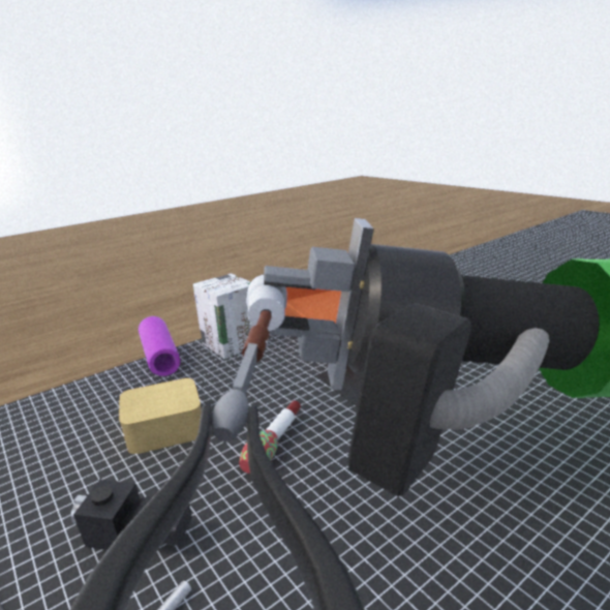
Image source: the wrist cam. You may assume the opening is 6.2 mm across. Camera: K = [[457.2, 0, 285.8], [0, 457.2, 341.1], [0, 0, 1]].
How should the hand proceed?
Tilt the held fitting's back end 8° right and 7° to the near side, pivoting on its tip. Move the held fitting 4.1 mm to the far side. Then slide it straight in.
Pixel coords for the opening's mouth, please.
(266, 314)
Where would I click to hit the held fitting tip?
(266, 315)
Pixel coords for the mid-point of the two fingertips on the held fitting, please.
(230, 415)
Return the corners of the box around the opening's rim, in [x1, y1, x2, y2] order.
[259, 308, 272, 320]
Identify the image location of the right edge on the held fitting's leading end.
(272, 316)
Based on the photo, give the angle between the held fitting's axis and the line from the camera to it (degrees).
32°
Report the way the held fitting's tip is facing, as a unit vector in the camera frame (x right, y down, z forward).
[0.14, -0.54, 0.83]
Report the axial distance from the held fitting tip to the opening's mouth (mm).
10.3 mm
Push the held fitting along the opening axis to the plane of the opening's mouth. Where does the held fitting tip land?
(266, 307)
